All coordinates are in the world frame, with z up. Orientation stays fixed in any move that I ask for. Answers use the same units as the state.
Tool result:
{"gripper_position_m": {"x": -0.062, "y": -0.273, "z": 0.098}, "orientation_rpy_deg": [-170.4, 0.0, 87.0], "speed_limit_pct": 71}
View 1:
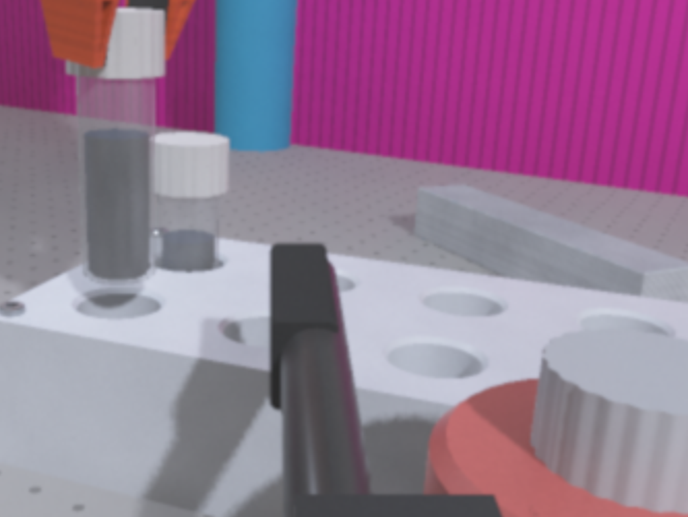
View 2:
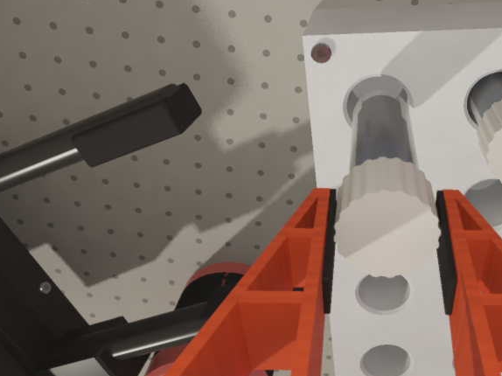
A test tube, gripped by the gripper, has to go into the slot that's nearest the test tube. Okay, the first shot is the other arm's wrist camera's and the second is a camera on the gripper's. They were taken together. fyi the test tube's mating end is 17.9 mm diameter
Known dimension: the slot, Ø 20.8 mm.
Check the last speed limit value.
71%
